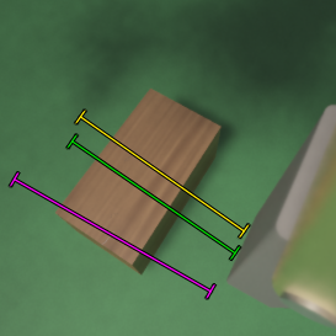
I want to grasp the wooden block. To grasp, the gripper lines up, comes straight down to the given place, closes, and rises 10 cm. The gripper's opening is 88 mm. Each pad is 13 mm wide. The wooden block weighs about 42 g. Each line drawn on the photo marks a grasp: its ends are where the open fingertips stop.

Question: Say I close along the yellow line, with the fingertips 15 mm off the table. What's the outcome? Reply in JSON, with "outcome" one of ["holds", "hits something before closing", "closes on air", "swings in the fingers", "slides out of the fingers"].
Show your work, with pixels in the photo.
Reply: Open fingertips: (80, 116) and (244, 231)
Way in: clear.
The fingers overlap it by 18 mm from their tips.
Width at the pads: 34 mm
Once gripped, the pads press on it head-on.
Weight: about 42 g
Center of mass: (146, 181), 7 mm horizontally from the middle of where it's gripped
The pads can hold that.
Answer: {"outcome": "holds"}
